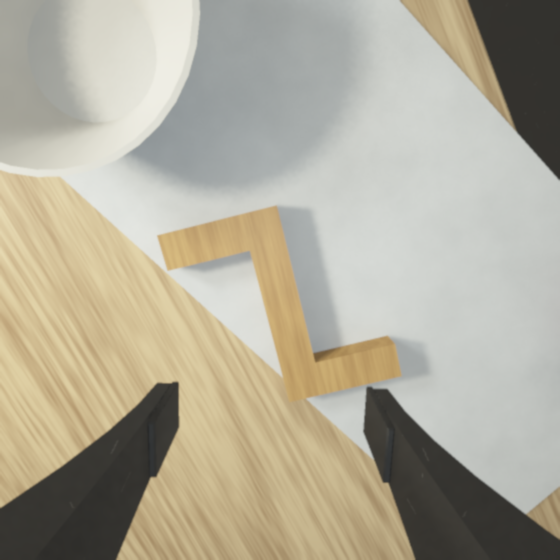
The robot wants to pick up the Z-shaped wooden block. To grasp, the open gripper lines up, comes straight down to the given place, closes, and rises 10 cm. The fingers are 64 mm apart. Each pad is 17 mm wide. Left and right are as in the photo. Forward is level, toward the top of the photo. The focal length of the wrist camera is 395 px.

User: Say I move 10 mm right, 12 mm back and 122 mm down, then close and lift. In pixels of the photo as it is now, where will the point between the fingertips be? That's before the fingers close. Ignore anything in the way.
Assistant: [290, 332]

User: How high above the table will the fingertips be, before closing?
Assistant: 26 mm

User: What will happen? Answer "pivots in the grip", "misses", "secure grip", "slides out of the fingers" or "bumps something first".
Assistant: misses

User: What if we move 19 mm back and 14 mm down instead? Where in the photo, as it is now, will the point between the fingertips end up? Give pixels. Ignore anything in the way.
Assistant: [272, 435]

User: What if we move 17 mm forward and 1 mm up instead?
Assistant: [271, 360]

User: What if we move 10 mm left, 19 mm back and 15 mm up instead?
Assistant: [239, 485]

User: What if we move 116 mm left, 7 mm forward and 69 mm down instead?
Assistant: [47, 329]

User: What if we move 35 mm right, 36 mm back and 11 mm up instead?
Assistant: [375, 524]

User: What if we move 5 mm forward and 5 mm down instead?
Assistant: [272, 386]

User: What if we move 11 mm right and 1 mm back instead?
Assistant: [304, 410]

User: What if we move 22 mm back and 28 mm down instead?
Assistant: [273, 423]
